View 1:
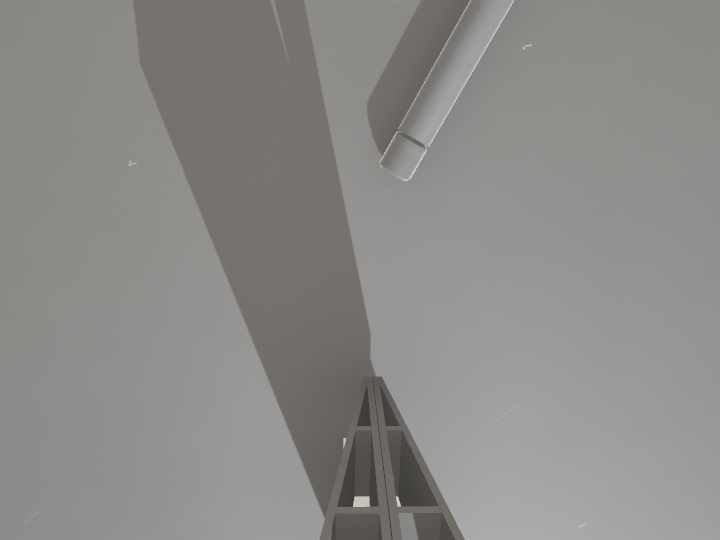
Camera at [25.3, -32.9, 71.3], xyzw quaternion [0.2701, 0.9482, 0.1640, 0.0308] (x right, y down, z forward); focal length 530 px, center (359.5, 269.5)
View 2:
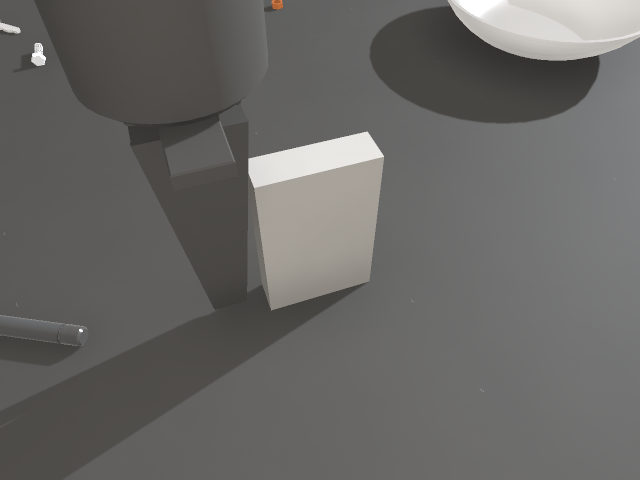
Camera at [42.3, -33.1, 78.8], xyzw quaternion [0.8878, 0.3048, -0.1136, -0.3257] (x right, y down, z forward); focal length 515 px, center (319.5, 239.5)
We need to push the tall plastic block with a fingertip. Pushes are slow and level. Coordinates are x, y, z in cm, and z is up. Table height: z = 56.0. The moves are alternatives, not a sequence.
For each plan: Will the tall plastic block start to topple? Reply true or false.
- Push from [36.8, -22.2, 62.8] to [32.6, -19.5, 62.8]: true
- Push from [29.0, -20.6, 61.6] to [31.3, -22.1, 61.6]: true
